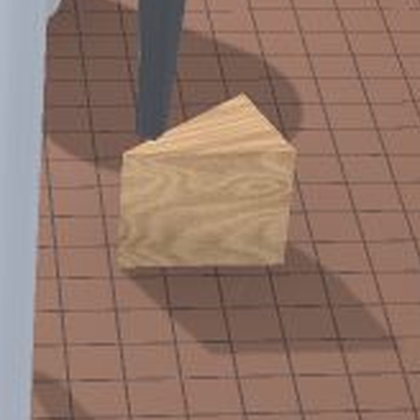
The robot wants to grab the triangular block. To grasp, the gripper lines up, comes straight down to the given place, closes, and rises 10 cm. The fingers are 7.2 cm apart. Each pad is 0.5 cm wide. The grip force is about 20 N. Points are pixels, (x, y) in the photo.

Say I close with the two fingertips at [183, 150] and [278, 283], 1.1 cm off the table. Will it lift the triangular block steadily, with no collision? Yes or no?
Yes
